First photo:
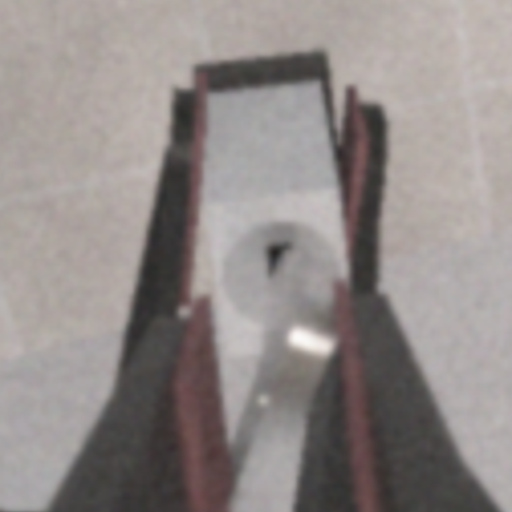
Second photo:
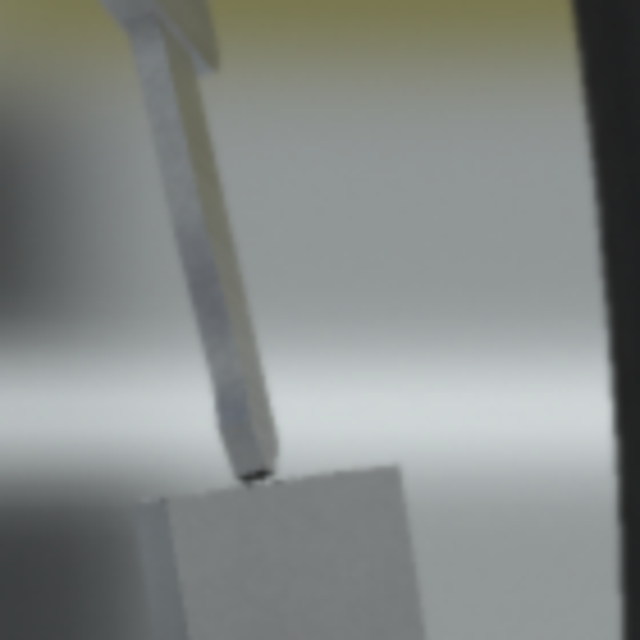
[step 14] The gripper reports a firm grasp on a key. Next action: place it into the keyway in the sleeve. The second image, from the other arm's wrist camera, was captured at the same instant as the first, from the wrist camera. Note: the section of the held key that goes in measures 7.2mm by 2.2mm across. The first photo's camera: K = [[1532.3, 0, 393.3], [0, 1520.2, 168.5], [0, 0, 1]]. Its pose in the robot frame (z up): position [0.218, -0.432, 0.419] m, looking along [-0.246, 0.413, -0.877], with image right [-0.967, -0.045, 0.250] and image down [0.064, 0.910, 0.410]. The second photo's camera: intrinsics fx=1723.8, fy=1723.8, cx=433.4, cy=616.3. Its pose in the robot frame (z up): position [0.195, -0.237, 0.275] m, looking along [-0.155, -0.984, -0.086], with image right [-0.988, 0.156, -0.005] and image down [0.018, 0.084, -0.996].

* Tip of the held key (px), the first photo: (282, 277)
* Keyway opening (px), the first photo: (281, 275)
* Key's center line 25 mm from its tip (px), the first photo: (282, 334)
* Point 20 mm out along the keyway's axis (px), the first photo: (290, 370)
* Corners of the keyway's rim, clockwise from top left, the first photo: (265, 245), (290, 242), (298, 304), (273, 307)
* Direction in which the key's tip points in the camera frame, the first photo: [-0.07, -0.14, 0.99]
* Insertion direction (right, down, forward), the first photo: [-0.11, -0.41, 0.91]
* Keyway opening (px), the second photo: (256, 485)
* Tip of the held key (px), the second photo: (255, 476)
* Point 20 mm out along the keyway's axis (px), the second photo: (207, 177)
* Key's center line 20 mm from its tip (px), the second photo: (193, 196)
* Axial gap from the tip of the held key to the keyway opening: 0.6 mm
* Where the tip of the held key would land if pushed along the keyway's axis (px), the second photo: (257, 484)
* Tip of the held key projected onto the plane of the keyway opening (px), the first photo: (282, 275)
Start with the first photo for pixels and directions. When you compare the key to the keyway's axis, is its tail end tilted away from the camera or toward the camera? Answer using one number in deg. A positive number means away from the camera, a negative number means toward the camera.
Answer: -16
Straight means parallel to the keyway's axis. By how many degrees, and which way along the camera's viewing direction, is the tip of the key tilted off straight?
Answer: 16° away from the camera
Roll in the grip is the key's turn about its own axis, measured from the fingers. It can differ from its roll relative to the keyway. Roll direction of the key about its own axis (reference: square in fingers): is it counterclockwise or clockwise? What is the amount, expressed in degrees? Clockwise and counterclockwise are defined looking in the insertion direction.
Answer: Clockwise, 26 degrees
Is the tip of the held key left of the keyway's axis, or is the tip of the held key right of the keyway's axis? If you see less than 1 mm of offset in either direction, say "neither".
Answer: neither
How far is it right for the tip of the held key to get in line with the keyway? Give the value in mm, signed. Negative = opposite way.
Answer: 0.0
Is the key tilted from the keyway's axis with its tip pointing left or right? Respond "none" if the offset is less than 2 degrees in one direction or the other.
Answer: none
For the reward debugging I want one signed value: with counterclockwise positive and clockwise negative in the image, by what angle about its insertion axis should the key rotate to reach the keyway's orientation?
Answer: 26°
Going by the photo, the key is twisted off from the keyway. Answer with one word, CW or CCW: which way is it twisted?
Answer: CW
